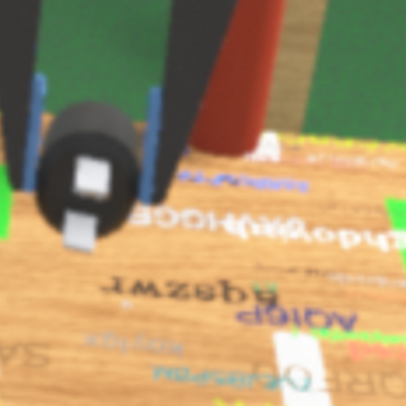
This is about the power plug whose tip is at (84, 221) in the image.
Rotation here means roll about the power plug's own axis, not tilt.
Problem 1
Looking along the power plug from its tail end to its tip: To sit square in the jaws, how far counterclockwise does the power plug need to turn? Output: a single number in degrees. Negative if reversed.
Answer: -6
